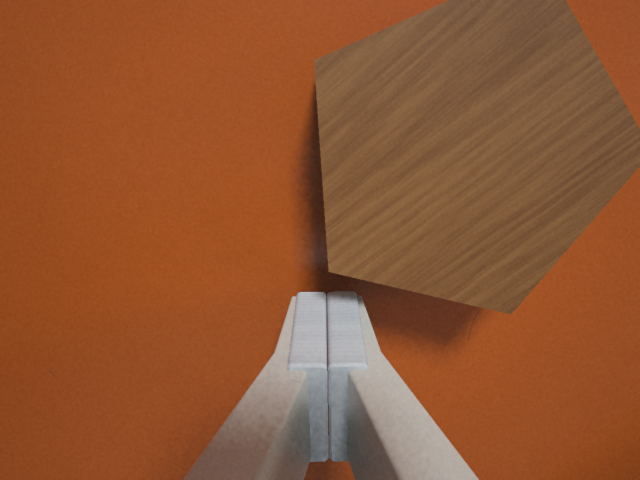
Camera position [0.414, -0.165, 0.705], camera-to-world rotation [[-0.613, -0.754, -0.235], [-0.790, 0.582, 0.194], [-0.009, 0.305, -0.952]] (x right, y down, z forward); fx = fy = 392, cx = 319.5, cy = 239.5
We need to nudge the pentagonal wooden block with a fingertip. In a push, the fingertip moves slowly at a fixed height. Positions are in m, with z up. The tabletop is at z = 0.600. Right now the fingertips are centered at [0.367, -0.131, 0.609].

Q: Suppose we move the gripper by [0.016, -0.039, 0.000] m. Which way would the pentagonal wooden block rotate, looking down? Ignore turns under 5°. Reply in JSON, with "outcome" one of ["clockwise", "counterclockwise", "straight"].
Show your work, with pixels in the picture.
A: The push goes from [327, 332] to [410, 204].
In the picture, it goes mostly up.
The center of mass is at [450, 158]. Projected to the push's height, it's at [446, 157].
The push's line passes through the center of mass.
Pushing up, through the center of mass, slides it with almost no turn.
Answer: {"outcome": "straight"}

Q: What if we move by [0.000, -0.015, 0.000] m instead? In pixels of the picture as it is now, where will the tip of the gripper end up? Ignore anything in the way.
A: [372, 302]
